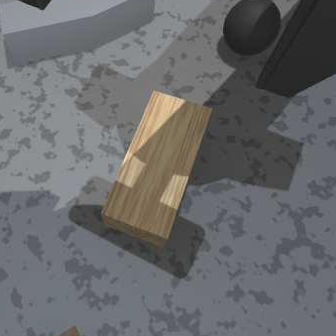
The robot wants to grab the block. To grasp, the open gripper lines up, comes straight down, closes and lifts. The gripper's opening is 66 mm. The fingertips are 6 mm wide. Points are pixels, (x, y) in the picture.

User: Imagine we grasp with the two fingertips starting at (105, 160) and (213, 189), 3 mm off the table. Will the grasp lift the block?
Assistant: Yes.
